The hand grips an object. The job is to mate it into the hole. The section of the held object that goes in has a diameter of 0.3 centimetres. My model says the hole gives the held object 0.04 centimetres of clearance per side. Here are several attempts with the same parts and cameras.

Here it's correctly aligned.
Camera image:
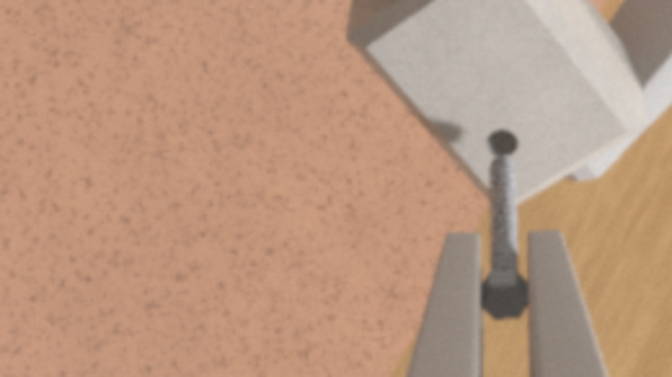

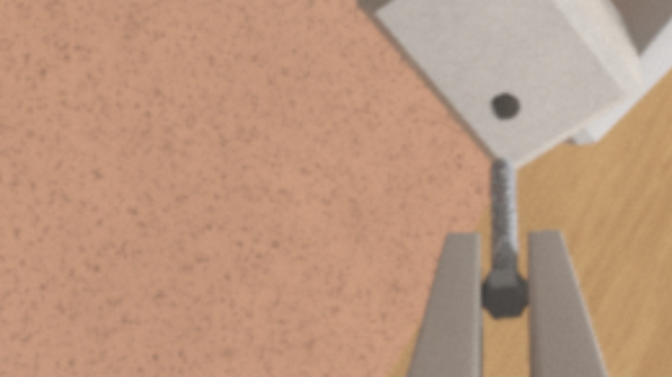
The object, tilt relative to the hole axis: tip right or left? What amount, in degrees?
0 degrees
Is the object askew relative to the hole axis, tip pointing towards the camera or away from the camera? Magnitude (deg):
0 degrees
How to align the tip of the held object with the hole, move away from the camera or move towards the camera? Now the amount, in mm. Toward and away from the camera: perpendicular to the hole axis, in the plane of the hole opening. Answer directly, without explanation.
0 mm
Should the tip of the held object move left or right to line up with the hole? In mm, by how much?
0 mm

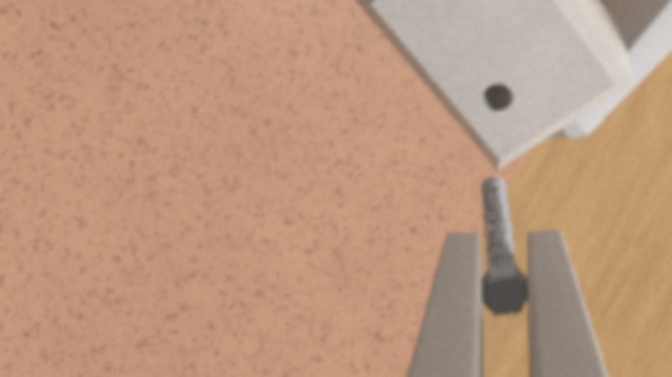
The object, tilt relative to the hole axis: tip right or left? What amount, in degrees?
1 degree left
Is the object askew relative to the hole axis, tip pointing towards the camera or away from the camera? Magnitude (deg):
4 degrees away
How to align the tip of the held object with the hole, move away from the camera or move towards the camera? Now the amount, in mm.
3 mm towards
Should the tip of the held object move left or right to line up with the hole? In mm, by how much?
1 mm right

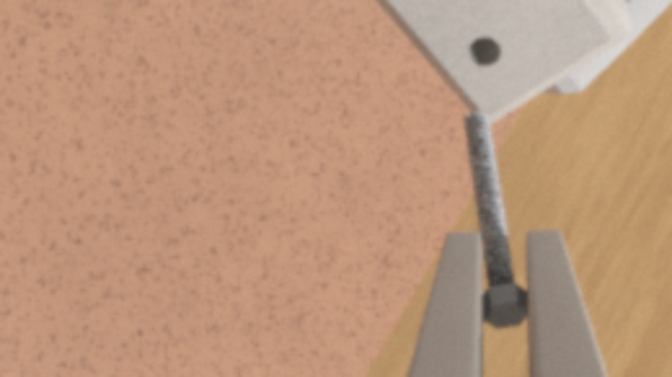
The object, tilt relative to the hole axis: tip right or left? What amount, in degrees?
7 degrees left
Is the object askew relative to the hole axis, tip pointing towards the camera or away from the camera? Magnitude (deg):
21 degrees towards
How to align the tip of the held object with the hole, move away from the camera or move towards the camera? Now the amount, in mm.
2 mm towards
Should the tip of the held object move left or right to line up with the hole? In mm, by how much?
1 mm right
